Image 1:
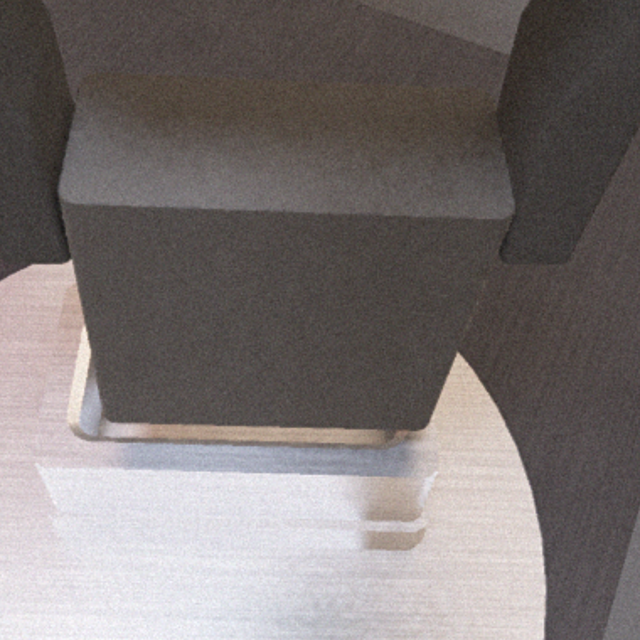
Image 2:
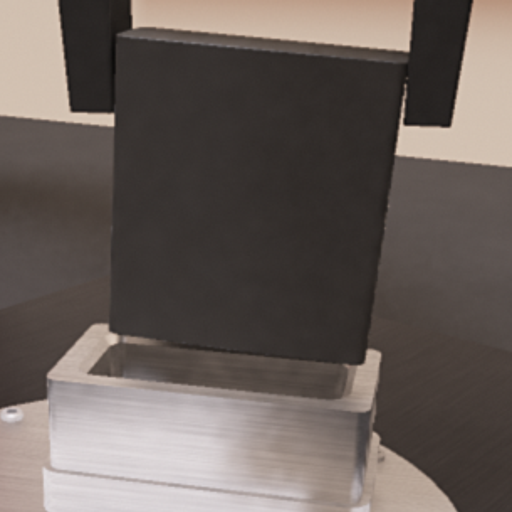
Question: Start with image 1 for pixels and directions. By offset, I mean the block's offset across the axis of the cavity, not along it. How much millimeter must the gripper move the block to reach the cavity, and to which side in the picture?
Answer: 5.3 mm to the left
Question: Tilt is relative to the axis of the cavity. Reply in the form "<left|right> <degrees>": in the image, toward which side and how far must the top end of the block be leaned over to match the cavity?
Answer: left 2
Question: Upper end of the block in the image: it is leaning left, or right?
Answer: right
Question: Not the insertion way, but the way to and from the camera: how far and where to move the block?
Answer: 4.1 mm farther from the camera
